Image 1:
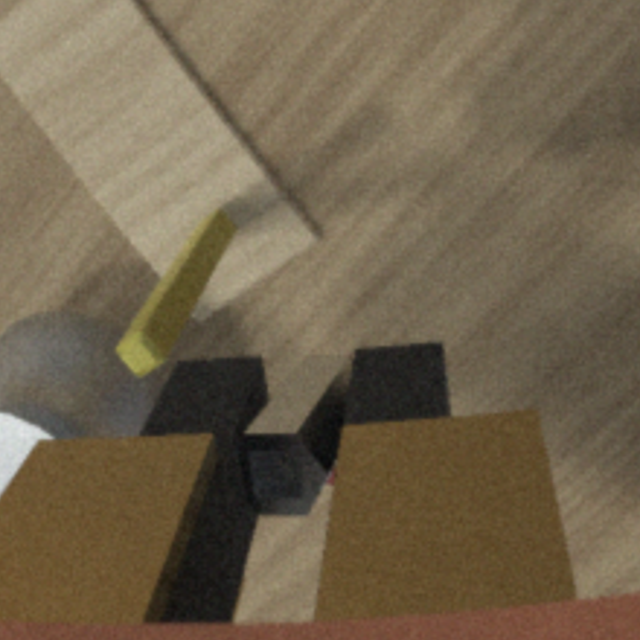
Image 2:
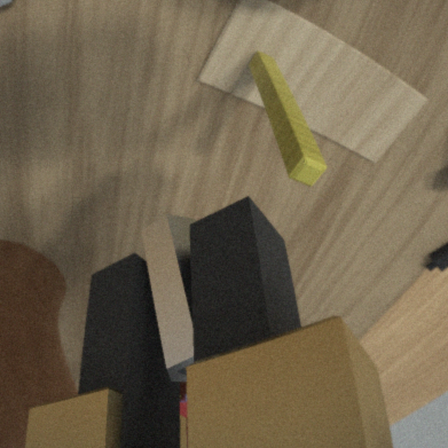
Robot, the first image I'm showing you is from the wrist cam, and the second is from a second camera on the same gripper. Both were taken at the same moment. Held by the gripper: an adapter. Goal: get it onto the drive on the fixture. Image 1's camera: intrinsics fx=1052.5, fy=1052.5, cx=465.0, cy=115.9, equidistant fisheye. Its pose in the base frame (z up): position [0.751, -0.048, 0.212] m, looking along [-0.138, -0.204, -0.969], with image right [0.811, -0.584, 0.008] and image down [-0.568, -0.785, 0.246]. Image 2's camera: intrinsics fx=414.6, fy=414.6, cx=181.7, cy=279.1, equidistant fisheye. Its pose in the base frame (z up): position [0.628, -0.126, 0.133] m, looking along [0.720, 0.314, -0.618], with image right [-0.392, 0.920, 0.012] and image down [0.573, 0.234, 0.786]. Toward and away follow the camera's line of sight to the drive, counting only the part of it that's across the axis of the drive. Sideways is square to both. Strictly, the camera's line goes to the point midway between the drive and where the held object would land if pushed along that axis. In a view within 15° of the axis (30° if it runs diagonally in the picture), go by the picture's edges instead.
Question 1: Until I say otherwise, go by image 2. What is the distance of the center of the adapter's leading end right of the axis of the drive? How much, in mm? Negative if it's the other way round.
-31.3
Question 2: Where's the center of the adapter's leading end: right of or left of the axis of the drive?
left
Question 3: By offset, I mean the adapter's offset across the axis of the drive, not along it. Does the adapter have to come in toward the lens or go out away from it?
in
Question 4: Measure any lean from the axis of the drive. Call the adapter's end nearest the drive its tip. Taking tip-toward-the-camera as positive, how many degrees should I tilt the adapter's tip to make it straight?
-5.8 degrees
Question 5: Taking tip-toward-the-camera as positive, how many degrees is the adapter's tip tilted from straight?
5.8 degrees
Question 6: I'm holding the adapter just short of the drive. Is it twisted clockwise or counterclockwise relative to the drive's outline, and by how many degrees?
Clockwise, 30.5 degrees.
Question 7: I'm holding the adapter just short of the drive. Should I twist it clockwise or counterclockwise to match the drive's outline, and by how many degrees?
Counterclockwise, 30.5 degrees.
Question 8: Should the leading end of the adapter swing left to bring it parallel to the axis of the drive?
no
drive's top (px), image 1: x=138, y=357
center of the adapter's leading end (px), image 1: x=333, y=389
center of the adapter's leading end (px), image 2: x=170, y=233
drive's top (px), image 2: x=308, y=174
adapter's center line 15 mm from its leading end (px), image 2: x=183, y=290
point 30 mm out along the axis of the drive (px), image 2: x=348, y=291
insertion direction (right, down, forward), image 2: [-0.01, -0.79, 0.62]
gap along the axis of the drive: 3.4 mm
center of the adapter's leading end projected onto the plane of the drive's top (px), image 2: x=170, y=223
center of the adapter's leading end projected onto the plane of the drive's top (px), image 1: x=335, y=379
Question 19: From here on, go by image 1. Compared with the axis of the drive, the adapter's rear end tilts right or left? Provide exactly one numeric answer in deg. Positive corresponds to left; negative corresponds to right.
9.8
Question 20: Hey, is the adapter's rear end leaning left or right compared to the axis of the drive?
left
